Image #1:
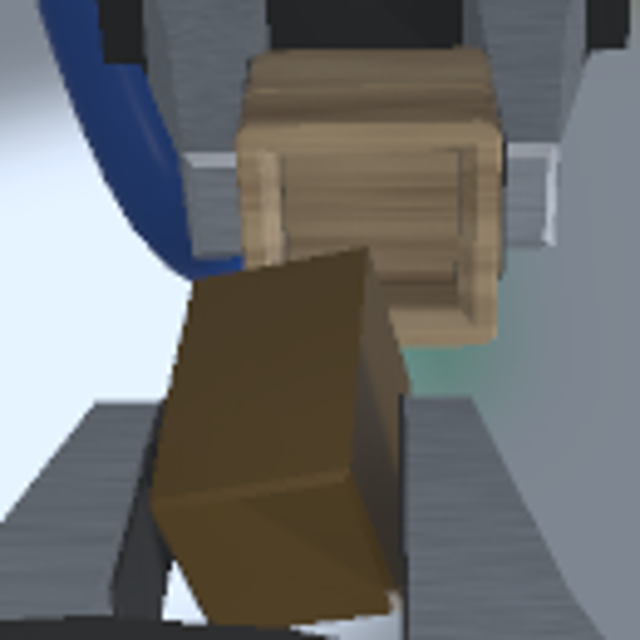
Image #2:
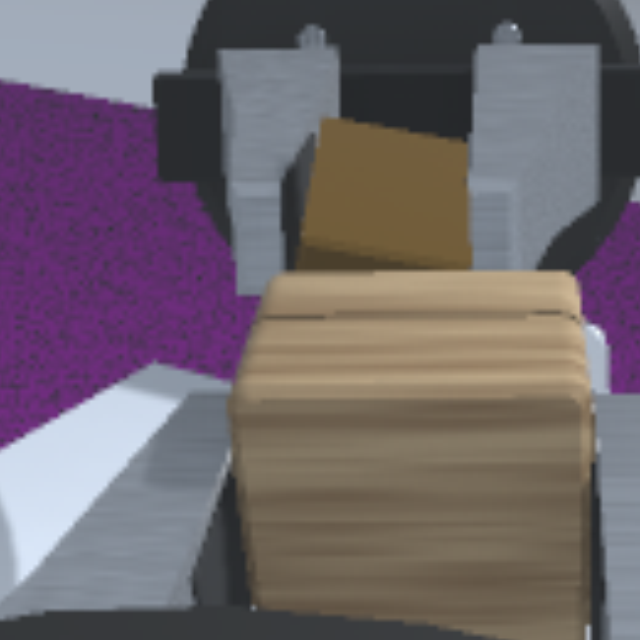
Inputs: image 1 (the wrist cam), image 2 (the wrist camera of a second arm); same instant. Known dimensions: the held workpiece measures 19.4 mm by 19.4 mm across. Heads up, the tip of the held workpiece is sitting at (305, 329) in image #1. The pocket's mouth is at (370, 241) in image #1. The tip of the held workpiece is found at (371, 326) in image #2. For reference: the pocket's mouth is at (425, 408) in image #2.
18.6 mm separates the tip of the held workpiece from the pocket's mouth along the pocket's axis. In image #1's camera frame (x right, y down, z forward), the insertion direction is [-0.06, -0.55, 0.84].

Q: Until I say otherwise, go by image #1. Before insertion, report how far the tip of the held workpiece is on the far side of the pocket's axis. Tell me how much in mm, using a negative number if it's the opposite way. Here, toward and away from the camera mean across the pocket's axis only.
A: 0.8

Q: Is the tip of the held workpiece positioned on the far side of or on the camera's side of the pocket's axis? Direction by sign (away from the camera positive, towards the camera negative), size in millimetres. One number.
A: 0.8

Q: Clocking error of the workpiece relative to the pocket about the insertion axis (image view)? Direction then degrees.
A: CCW 13 deg

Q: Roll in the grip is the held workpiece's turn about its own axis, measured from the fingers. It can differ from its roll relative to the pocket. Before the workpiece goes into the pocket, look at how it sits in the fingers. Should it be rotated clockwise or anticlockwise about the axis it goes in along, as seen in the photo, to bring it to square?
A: It should be rotated clockwise.

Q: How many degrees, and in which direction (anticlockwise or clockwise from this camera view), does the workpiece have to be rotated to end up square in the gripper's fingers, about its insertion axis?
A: 13°, clockwise

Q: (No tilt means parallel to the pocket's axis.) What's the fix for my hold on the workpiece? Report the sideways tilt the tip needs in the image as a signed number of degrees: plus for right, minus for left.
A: -2°

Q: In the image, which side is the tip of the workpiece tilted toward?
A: Right

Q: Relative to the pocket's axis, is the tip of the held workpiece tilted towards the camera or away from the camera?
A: towards

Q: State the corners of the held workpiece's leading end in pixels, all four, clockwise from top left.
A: (203, 279), (363, 249), (403, 376), (253, 402)

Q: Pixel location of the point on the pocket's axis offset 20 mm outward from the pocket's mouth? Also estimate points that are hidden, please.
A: (368, 333)

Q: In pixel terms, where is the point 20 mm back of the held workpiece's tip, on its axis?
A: (289, 453)

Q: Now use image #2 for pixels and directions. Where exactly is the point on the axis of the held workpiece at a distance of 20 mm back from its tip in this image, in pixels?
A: (377, 243)

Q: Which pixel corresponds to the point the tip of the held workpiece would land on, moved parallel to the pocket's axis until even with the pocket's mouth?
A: (358, 407)

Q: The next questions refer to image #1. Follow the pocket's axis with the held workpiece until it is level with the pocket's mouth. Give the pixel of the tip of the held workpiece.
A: (313, 244)

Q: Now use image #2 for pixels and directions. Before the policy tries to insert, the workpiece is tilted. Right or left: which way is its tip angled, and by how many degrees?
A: Right, 3 degrees

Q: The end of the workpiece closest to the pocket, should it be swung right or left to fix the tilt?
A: It should be swung left.

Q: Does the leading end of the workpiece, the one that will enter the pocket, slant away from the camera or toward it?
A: away
